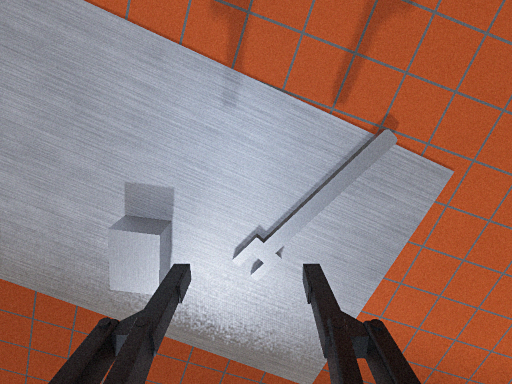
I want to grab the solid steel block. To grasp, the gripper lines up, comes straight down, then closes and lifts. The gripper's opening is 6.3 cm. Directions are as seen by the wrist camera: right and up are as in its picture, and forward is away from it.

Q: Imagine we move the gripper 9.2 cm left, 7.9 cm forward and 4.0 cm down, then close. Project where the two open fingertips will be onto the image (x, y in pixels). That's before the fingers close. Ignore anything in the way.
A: (106, 290) and (179, 290)

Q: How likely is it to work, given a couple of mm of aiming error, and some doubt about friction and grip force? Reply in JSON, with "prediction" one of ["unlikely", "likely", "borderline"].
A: {"prediction": "unlikely"}
